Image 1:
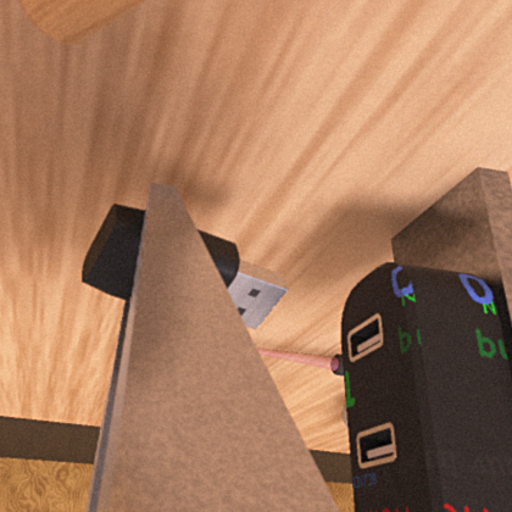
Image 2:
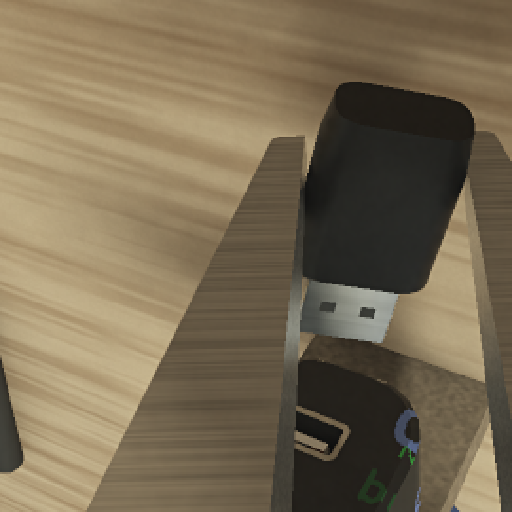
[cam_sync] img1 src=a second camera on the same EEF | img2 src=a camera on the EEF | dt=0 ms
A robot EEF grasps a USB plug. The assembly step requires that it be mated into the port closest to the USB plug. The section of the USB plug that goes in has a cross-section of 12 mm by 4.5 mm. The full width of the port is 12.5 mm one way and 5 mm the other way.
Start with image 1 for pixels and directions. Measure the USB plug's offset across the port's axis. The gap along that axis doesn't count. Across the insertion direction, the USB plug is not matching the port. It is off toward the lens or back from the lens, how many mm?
Toward the lens, 5 mm.
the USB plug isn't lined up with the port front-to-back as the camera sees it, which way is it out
forward, toward the camera
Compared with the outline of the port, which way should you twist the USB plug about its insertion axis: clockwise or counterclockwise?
Twist it clockwise.
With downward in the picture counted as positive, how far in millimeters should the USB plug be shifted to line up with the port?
+5 mm
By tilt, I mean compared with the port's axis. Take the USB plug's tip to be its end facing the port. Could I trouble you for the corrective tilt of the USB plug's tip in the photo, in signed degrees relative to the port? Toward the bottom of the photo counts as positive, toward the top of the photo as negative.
-10°
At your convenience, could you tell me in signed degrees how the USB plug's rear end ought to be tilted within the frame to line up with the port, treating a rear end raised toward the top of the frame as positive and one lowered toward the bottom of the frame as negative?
-10°
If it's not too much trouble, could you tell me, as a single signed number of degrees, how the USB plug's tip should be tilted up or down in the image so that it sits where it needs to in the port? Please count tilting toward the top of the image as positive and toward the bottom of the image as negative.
+10°
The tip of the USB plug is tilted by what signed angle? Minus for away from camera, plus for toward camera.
-10°
